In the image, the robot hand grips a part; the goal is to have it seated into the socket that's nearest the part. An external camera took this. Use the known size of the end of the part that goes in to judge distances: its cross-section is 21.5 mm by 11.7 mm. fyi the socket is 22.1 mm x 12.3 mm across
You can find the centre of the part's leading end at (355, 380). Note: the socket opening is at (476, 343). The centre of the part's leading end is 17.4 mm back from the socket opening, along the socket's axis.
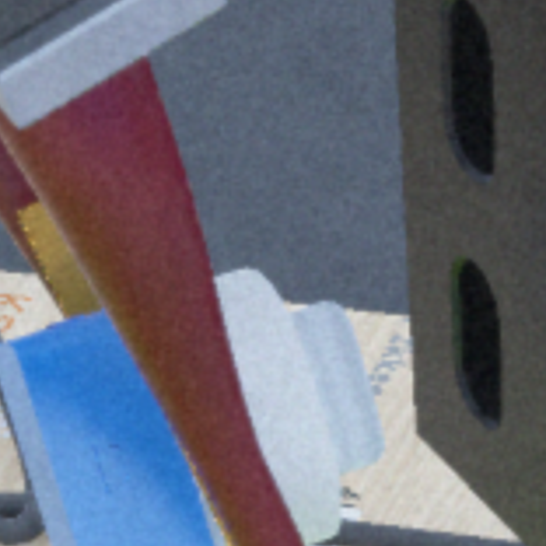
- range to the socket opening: 39.0 cm
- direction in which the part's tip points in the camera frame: [0.92, -0.33, 0.21]
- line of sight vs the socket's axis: 67°
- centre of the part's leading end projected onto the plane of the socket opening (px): (476, 343)
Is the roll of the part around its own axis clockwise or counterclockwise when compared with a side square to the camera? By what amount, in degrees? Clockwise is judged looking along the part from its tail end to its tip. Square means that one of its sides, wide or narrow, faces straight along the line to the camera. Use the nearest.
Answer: clockwise, 5°
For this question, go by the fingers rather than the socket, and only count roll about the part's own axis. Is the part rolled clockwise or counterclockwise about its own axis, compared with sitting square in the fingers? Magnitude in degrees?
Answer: counterclockwise, 29°
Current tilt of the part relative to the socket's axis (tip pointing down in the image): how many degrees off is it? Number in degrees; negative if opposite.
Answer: -1
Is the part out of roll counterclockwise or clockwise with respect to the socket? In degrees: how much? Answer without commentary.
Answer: counterclockwise, 29°
